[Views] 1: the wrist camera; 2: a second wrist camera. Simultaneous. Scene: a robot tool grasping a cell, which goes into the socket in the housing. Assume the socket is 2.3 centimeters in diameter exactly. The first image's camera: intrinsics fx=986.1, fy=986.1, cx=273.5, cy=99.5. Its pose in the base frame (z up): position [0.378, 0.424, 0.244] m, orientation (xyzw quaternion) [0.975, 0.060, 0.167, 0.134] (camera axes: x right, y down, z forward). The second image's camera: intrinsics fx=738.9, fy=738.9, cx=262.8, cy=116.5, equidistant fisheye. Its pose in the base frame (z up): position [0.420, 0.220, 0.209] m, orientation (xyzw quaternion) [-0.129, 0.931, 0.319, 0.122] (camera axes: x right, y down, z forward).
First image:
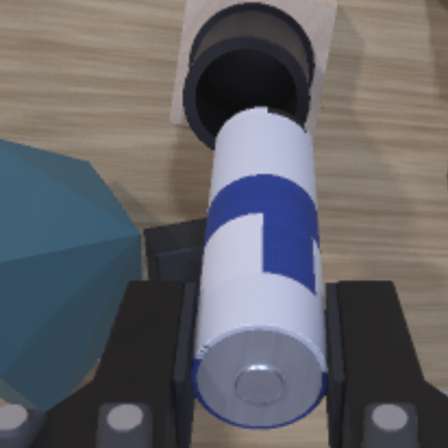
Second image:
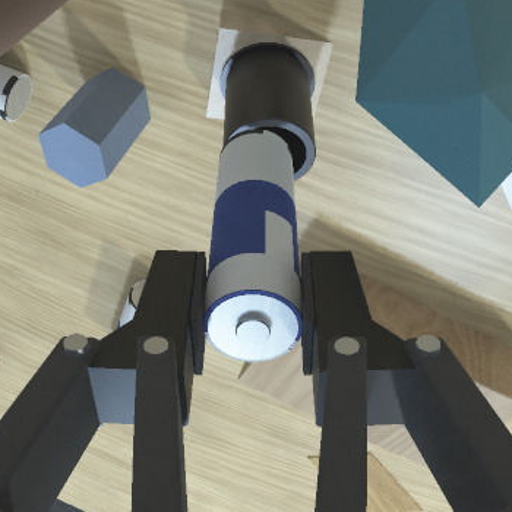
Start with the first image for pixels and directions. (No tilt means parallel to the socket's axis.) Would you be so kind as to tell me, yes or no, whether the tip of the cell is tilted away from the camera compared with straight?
No
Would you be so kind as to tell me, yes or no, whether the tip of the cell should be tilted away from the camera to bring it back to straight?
Yes
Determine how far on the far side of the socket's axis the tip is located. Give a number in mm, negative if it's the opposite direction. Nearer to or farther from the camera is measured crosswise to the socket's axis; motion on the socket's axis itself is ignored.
+7.8
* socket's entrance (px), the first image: [246, 99]
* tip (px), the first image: [263, 150]
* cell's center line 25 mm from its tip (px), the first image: [262, 214]
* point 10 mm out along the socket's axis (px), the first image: [244, 110]
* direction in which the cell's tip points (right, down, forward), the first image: [0.00, -0.45, 0.89]
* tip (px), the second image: [255, 160]
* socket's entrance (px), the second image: [269, 154]
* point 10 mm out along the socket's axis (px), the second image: [270, 177]
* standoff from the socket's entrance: 11.6 mm
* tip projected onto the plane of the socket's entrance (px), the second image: [255, 134]
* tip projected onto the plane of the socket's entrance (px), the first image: [265, 135]
